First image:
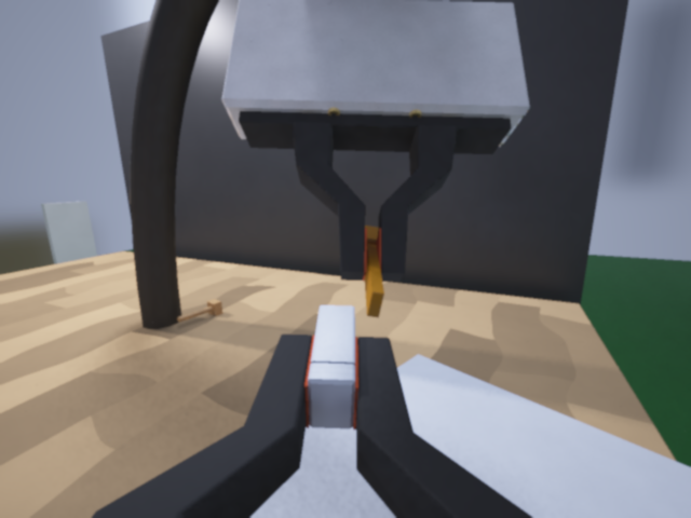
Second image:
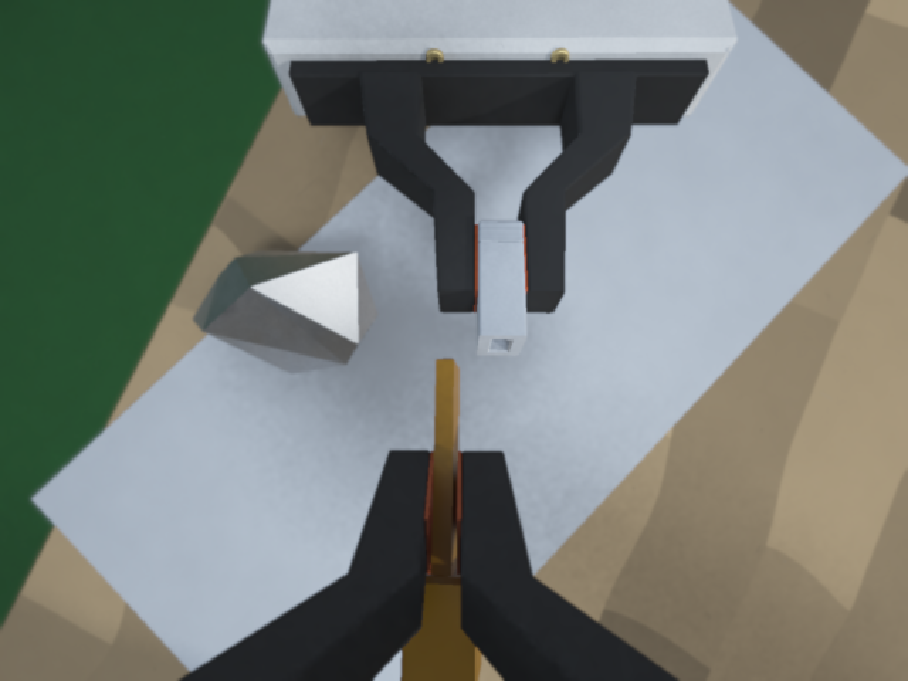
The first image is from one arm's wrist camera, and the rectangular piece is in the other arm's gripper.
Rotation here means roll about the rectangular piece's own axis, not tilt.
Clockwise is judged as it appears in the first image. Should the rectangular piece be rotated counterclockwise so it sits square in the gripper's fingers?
Yes
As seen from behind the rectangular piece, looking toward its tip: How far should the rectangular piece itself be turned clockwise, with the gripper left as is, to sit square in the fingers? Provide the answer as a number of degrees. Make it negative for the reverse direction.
7
